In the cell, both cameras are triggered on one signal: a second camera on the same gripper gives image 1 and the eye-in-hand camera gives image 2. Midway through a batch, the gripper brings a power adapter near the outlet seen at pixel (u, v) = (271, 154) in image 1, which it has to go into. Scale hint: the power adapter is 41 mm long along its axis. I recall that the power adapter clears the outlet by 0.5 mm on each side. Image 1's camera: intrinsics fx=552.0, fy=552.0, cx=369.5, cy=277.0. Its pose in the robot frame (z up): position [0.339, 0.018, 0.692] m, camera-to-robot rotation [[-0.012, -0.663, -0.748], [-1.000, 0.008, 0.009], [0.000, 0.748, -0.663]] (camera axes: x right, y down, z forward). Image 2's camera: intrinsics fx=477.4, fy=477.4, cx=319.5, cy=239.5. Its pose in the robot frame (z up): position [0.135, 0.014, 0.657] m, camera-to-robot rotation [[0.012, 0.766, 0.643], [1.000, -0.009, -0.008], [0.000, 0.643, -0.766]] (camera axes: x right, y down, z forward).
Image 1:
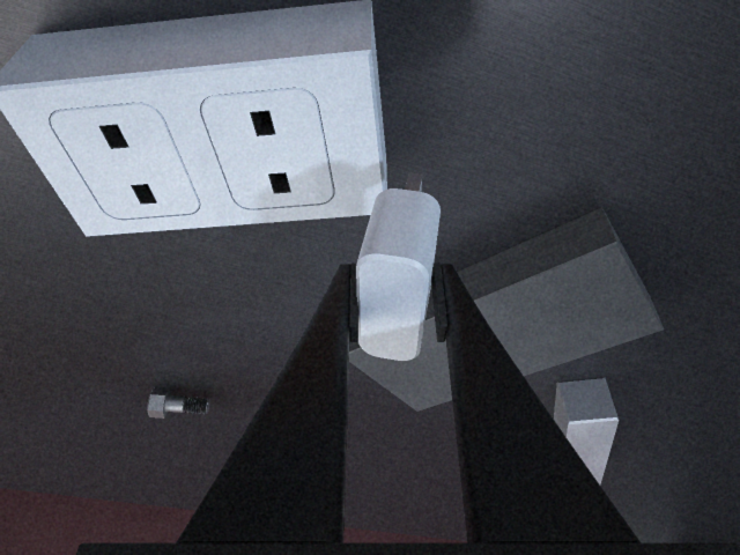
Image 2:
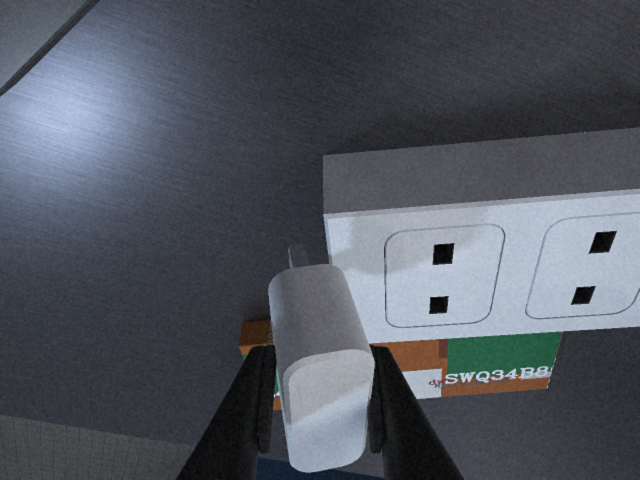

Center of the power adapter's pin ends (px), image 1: (413, 209)
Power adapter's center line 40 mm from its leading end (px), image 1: (390, 312)
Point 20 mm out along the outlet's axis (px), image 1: (263, 197)
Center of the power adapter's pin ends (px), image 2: (297, 284)
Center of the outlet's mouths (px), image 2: (440, 281)
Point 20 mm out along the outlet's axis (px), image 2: (455, 332)
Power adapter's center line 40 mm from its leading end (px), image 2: (328, 416)
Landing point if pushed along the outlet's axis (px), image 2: (299, 253)
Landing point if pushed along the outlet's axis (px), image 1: (411, 183)
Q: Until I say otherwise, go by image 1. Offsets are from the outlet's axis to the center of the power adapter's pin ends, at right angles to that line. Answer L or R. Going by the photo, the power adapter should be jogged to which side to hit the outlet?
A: L
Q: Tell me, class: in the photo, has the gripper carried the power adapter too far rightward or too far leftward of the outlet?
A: It has carried it too far rightward.
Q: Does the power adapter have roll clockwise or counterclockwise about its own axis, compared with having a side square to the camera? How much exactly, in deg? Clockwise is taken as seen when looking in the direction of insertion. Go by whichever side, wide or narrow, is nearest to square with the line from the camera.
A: Counterclockwise, 6°
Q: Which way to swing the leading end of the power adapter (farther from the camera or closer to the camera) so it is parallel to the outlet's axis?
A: Farther
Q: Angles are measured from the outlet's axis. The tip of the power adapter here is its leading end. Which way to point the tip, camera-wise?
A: Away from the camera.
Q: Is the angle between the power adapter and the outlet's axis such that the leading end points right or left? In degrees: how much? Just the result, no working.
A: Right, 11°
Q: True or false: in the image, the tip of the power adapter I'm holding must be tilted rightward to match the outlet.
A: False
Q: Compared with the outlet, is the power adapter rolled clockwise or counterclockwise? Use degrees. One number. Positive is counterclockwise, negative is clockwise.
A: -6
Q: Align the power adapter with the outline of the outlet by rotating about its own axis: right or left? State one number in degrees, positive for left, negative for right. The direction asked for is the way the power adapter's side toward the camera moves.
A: 6
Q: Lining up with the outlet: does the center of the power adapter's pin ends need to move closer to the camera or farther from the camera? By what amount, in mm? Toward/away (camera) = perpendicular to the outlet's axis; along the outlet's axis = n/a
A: Closer, 7.7 mm
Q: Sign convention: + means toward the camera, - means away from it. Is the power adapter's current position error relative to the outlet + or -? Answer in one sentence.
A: The error is -.
